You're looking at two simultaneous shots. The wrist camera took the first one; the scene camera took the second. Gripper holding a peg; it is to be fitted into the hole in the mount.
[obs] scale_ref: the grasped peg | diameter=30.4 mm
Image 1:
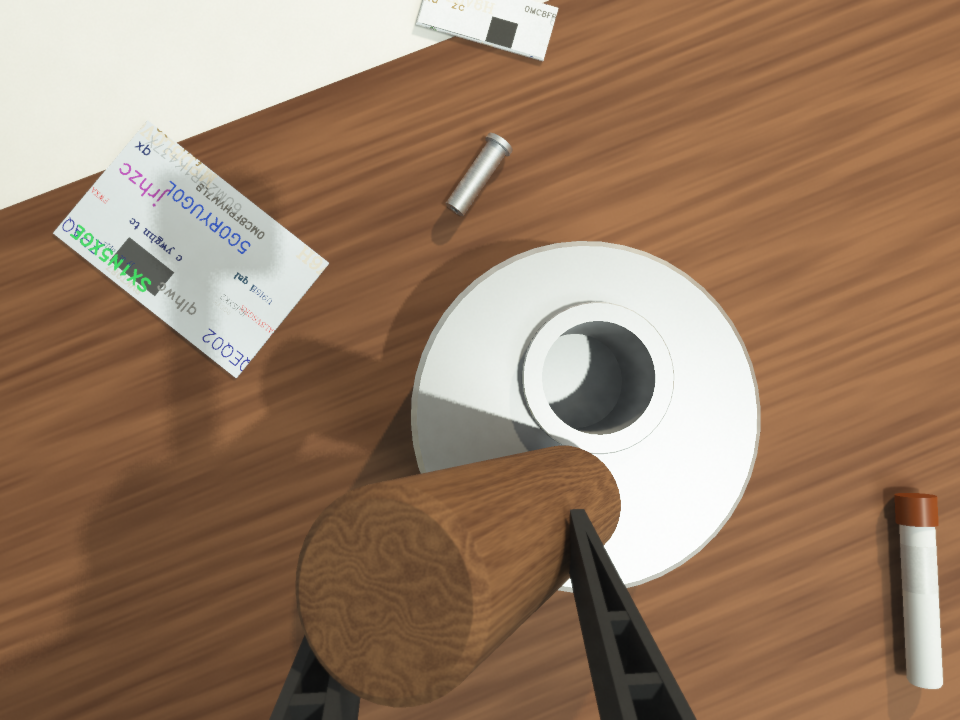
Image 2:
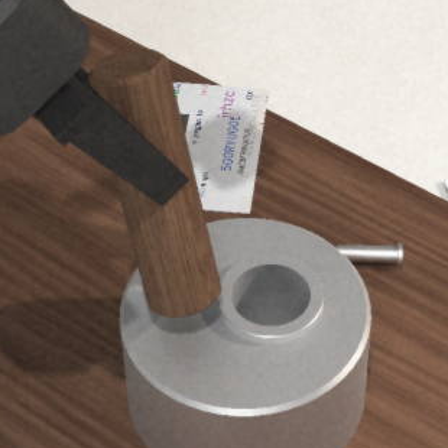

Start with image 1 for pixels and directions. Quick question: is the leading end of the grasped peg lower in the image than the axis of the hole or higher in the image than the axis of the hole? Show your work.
Tip at (566, 501), hole at (598, 377)
Gap along the axis ≈ 8.2 mm
Pushed straight in, it lands at (562, 496)
Its miss has a component of 119.2 px toward the bottom of the picture
Scale that way ≈ 3.53 px/mm
Offset = 119.2 / 3.53 = 33.8 mm
Answer: Lower

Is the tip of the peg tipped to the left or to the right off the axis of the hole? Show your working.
Tip at (566, 501)
50 mm back along its center line: (508, 531)
If it were straight, that would be at (600, 537)
The difference has a component of 89.9 px to the left
At about 4.86 px/mm, that's 89.9 / 4.86 = 18.5 mm
Its back end leans asin(18.5 / 50) = 22° that way, so its tip points to the right
Answer: Right

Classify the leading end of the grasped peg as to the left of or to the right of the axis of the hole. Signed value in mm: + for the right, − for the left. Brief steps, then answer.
Tip at (566, 501), hole at (598, 377)
Gap along the axis ≈ 8.2 mm
Pushed straight in, it lands at (562, 496)
Its miss has a component of 37.5 px to the left
Scale that way ≈ 3.5 px/mm
Offset = 37.5 / 3.5 = 10.7 mm
Answer: -10.7

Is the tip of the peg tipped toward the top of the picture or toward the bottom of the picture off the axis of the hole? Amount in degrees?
Down, 1°
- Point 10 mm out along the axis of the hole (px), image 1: (605, 376)
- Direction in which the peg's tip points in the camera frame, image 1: [0.35, 0.06, 0.93]
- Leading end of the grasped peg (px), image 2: (185, 299)
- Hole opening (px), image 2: (270, 294)
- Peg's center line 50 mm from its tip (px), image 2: (158, 191)
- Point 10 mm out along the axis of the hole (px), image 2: (270, 279)
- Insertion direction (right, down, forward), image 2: [-0.01, 0.68, 0.73]
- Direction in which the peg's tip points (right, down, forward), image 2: [0.18, 0.87, 0.47]
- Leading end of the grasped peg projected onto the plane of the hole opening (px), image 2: (186, 311)
